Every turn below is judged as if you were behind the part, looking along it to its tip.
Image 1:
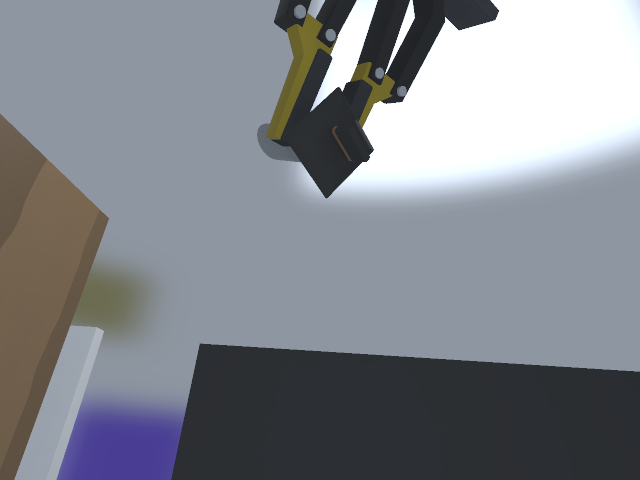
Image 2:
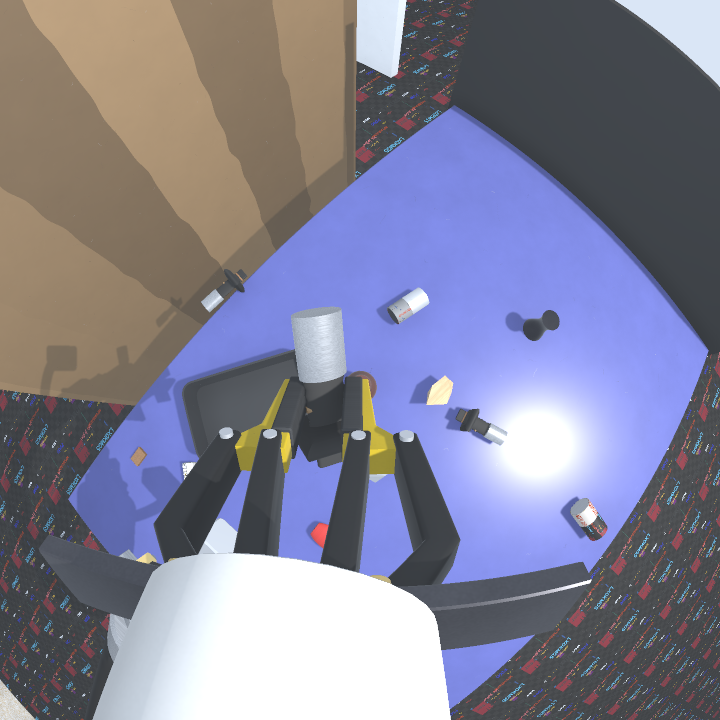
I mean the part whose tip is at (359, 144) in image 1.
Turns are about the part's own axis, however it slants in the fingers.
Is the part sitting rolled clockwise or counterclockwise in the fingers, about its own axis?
counterclockwise
